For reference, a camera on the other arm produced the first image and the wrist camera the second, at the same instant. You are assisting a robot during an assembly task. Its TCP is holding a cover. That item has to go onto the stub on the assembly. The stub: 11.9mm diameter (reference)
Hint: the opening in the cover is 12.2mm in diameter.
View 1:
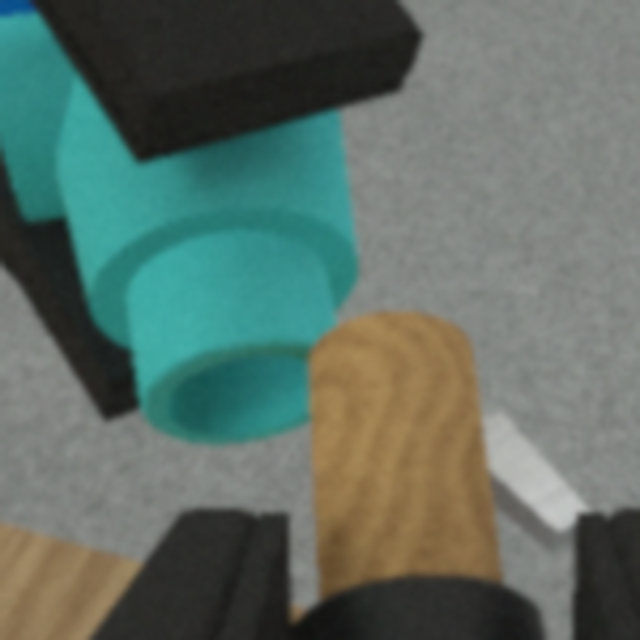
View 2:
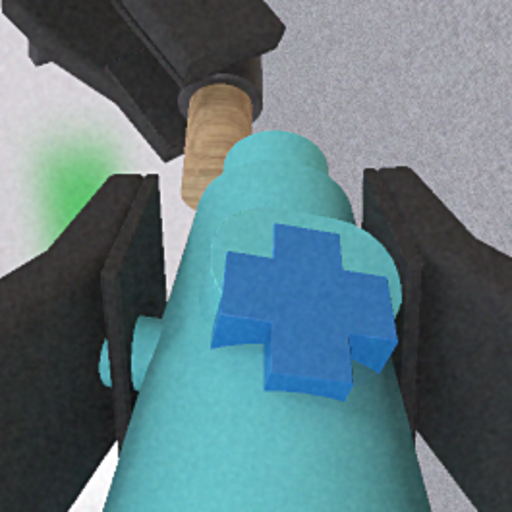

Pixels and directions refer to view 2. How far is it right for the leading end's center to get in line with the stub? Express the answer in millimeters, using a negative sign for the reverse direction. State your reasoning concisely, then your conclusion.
Leading end at (275, 170), stub at (216, 194)
Gap along the axis ≈ 2.3 mm
Pushed straight on, it lands at (275, 158)
Its miss has a component of 58.3 px right
Scale that way ≈ 6.26 px/mm
Offset = 58.3 / 6.26 = 9.3 mm
Final answer: -9.3
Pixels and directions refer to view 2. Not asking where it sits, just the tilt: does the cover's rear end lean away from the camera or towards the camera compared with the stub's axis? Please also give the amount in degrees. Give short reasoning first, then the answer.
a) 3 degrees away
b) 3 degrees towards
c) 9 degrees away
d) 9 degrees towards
Leading end at (275, 170)
30 mm back along its center line: (271, 354)
If it were straight, that would be at (285, 375)
The difference has a component of 17.0 px towards the camera
At about 3.57 px/mm, that's 17.0 / 3.57 = 4.8 mm
Its rear end leans asin(4.8 / 30) = 9° that way, so its leading end points away from the camera
Final answer: d
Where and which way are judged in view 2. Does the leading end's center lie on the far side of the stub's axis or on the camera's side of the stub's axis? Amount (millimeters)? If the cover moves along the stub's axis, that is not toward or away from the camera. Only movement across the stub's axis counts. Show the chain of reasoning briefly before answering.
View 2: leading end at (275, 170), stub at (216, 194)
View 1: leading end at (247, 397), stub at (391, 360)
Let g be the gap along the axis, d the offset away from view 2's camera, and s the offset to the right in view 2
s ≈ 9.3 mm
In view 2 it looks -3.9 mm out along the axis: 0.81 g + 0.59 d - 0.03 s = -3.9
In view 1 it looks -11.2 mm across the axis (right is positive): 0.97 d - 0.26 s = -11.2
Solving: g = 2.1 mm, d = -9.1 mm
Final answer: Camera's side, 9.1 mm
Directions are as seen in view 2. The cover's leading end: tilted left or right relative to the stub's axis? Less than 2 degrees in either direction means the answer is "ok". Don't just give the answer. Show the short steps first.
Leading end at (275, 170)
30 mm back along its center line: (271, 354)
If it were straight, that would be at (285, 375)
The difference has a component of 15.1 px left
At about 8.82 px/mm, that's 15.1 / 8.82 = 1.7 mm
Its rear end leans asin(1.7 / 30) = 3° that way, so its leading end points right
Final answer: Right
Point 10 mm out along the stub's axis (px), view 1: (382, 252)
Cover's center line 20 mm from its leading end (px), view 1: (209, 191)
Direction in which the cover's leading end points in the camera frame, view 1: [0.23, 0.84, -0.49]
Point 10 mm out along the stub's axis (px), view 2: (214, 247)
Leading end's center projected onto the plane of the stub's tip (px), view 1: (247, 422)
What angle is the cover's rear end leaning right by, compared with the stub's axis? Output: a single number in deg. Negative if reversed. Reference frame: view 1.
-8
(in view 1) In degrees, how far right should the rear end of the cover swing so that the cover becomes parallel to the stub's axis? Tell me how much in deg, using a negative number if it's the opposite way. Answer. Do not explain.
+8
